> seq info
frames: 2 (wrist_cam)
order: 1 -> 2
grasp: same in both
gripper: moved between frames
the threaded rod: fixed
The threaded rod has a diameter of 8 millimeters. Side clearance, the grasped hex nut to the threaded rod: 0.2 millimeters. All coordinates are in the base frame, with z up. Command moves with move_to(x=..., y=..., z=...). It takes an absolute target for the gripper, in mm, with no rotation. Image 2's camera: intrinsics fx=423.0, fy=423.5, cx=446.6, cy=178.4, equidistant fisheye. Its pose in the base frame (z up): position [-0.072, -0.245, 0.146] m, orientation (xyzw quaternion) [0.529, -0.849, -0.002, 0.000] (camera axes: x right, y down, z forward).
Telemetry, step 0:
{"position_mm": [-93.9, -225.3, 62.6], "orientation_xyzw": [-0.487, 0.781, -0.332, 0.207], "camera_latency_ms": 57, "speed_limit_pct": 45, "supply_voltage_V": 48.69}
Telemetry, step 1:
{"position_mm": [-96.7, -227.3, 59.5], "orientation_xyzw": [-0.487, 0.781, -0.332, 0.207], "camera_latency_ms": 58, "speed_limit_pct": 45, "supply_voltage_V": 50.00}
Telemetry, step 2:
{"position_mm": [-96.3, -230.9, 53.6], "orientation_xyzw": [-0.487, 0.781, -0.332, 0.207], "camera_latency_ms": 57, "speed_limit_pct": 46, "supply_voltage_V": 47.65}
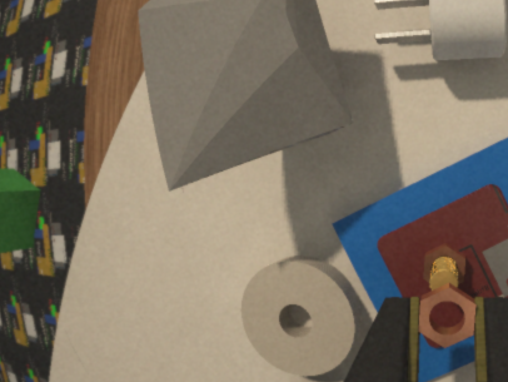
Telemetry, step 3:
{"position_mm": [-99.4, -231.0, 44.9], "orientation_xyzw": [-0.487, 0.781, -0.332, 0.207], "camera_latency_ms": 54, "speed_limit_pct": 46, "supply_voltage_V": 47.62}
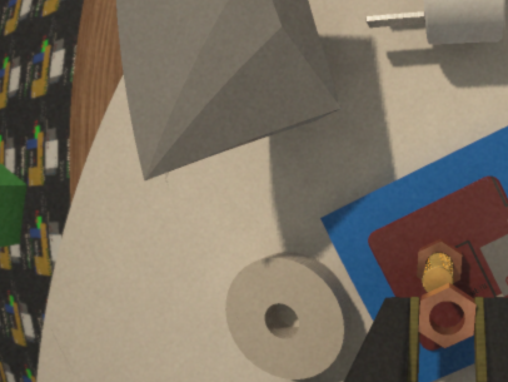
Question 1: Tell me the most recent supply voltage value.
47.62 V

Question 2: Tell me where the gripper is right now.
[-99.4, -231.0, 44.9]

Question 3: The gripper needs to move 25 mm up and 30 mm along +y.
move_to(x=-99.4, y=-201.0, z=69.9)
